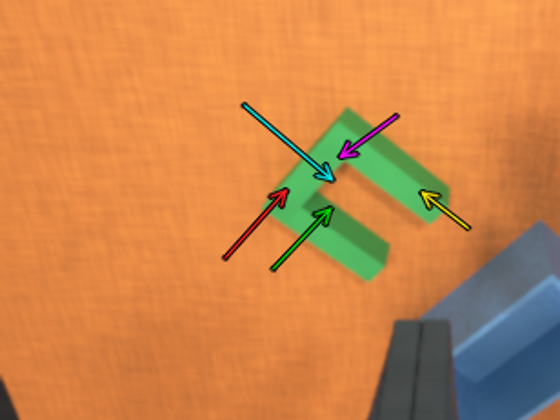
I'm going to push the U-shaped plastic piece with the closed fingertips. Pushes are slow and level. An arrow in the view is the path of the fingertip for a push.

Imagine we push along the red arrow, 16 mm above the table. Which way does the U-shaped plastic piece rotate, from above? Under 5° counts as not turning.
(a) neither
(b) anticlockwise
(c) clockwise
c
